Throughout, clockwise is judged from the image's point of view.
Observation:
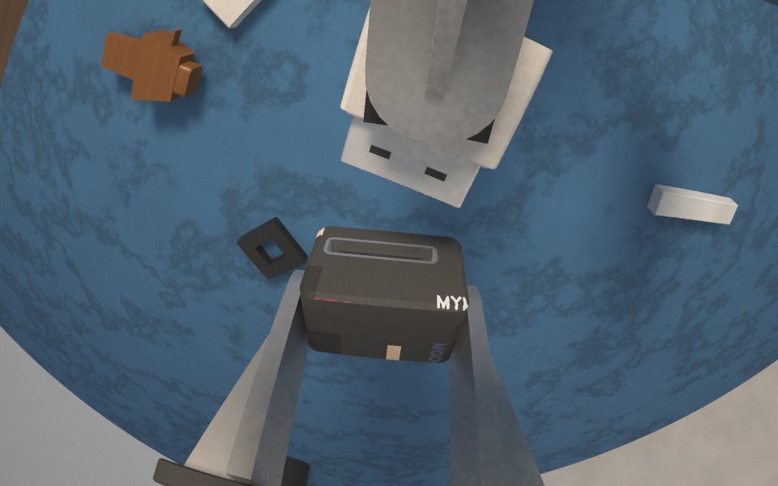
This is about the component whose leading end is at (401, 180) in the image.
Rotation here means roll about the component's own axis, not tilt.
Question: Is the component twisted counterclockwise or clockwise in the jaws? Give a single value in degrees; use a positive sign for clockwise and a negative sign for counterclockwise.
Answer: 7.3
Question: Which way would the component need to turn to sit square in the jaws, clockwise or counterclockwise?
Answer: counterclockwise
